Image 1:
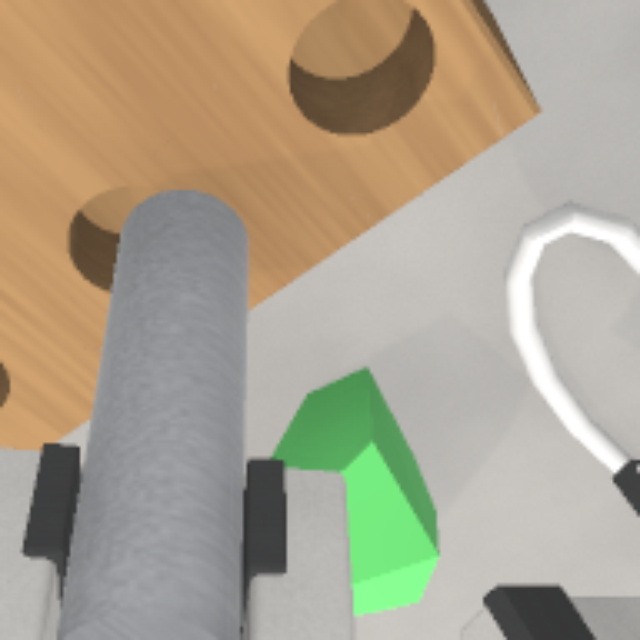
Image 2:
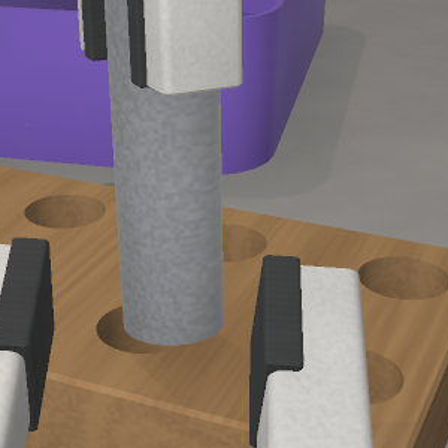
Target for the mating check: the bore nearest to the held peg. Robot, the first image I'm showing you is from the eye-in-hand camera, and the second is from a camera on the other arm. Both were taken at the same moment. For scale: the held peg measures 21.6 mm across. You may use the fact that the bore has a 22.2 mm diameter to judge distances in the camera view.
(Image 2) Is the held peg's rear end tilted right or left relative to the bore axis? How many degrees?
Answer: left, 2°
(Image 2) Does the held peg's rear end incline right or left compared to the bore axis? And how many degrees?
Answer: left, 2°
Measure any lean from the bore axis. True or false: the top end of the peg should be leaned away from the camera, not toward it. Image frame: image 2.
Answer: False
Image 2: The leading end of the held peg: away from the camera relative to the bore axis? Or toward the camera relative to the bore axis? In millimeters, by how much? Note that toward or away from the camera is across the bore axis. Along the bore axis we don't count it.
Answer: toward, 7 mm
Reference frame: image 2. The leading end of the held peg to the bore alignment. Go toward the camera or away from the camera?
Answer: away
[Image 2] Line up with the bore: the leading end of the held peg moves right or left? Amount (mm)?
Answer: left, 6 mm
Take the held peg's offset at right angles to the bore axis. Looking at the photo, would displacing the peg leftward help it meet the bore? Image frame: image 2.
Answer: Yes
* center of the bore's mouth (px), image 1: (132,243)
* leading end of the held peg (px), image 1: (184,246)
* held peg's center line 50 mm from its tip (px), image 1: (165,460)
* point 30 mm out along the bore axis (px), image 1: (133,357)
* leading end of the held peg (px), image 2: (173,322)
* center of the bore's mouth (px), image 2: (145,327)
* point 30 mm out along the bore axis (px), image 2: (144,204)
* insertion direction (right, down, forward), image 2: [0.00, 0.87, 0.50]
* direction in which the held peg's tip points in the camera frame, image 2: [0.04, 0.90, 0.43]
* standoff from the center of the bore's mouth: 5 mm
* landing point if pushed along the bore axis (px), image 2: (173,343)
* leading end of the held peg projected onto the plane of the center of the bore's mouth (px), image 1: (183,228)
